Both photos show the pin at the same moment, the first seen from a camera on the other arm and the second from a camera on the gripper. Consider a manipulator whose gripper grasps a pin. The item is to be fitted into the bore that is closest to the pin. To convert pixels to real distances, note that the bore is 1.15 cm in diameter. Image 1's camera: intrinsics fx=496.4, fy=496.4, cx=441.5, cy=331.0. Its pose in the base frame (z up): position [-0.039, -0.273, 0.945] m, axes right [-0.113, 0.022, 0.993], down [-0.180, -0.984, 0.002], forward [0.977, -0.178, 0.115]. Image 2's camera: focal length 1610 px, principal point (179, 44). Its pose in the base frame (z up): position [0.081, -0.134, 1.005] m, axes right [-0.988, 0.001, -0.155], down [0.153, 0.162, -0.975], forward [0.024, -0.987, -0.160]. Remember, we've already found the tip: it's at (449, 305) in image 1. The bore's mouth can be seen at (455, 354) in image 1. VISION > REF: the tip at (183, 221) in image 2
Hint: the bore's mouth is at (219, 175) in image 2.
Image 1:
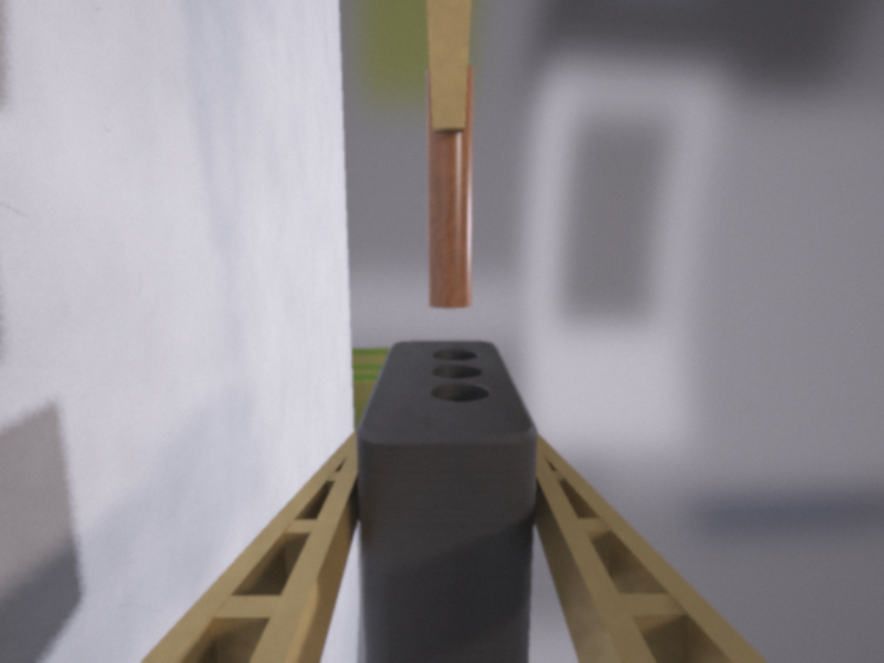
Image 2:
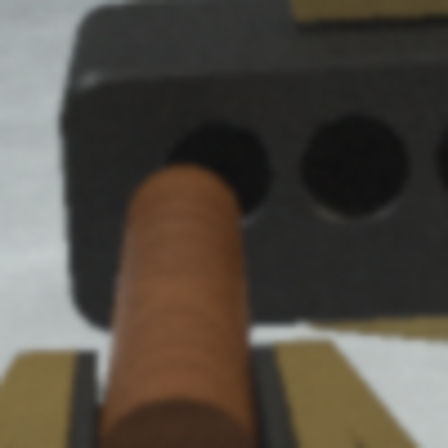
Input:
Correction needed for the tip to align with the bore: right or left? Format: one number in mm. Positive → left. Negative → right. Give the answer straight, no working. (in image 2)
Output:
-4.3

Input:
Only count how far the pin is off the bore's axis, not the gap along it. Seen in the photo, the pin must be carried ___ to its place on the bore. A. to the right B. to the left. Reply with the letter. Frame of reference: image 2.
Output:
A

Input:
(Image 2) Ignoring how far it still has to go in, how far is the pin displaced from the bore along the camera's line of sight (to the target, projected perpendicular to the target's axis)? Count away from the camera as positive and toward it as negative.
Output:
+0.8 mm

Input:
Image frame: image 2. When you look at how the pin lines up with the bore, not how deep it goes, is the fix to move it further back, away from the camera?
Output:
No

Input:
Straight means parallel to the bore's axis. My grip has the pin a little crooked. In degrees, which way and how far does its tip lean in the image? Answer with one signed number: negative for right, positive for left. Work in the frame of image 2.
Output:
-2°
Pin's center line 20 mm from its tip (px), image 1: (449, 226)
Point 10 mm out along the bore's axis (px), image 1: (455, 315)
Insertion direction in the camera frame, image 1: [0.00, 0.98, 0.20]
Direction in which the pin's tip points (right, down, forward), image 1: [0.00, 0.99, 0.17]
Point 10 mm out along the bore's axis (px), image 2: (224, 202)
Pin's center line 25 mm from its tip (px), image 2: (181, 309)
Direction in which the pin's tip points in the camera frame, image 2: [0.01, -0.19, 0.98]
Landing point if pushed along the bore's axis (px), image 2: (180, 189)
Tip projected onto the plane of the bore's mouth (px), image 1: (449, 350)
